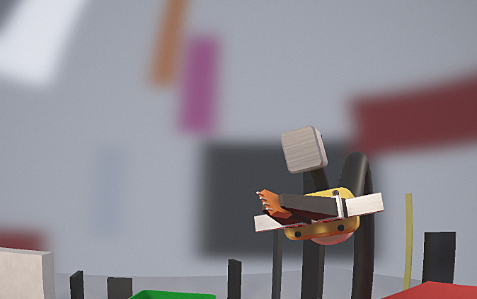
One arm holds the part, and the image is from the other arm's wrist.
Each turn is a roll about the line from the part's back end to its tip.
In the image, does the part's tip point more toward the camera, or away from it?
toward
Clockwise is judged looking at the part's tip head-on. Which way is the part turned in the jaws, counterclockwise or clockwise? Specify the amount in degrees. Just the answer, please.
counterclockwise, 24°
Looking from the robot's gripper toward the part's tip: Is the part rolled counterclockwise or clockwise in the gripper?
clockwise
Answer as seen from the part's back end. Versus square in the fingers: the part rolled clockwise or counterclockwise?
clockwise
